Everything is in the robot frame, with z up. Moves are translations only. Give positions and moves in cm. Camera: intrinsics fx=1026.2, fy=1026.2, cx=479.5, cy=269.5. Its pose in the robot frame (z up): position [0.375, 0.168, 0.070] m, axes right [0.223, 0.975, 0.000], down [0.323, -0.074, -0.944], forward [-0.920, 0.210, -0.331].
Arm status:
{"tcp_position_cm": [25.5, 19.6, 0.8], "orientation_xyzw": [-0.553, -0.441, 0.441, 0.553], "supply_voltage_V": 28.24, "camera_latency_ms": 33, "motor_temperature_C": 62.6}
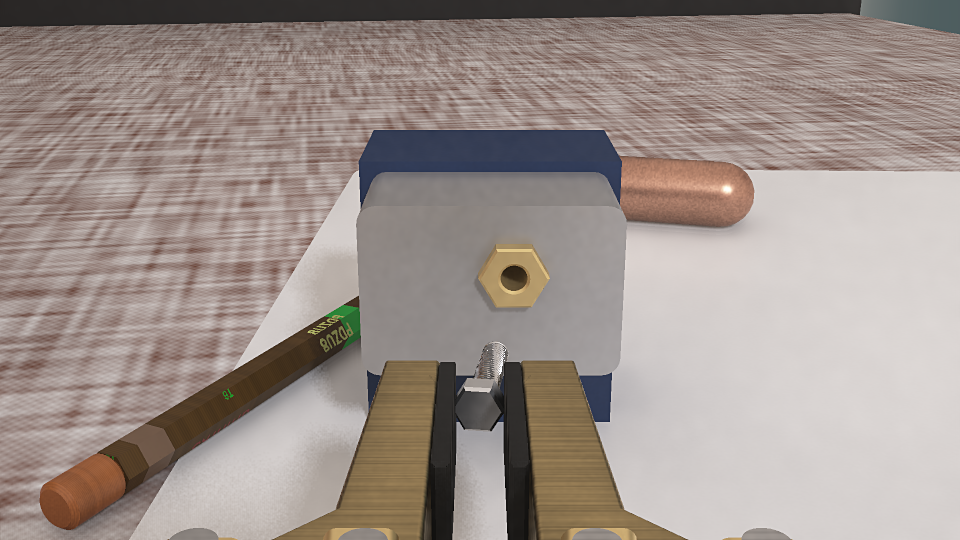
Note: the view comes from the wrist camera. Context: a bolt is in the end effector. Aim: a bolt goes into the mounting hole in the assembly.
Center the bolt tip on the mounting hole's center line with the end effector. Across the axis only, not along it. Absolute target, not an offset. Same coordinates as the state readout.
[25.6, 19.9, 1.0]

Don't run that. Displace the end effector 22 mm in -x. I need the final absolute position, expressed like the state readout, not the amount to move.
[23.3, 19.6, 0.8]
